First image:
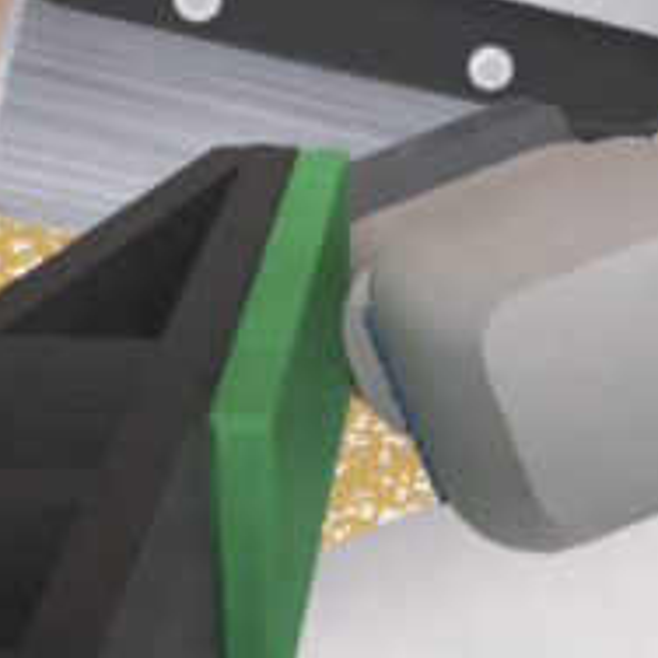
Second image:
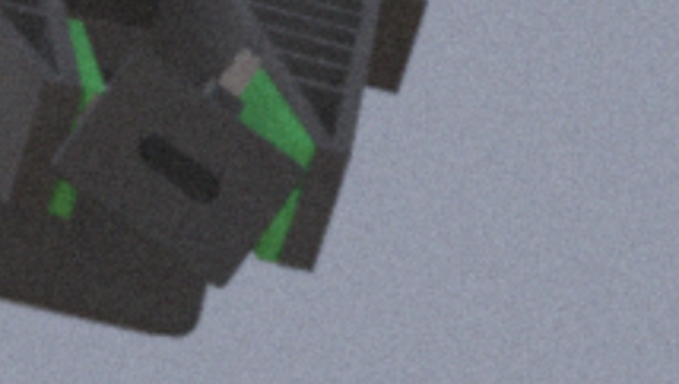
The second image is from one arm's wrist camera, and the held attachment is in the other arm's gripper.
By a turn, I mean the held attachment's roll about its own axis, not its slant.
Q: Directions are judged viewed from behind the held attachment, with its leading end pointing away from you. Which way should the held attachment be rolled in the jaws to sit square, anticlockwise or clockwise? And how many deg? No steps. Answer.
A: Clockwise, 22°
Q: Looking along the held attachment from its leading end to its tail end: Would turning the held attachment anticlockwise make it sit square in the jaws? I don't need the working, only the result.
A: Yes
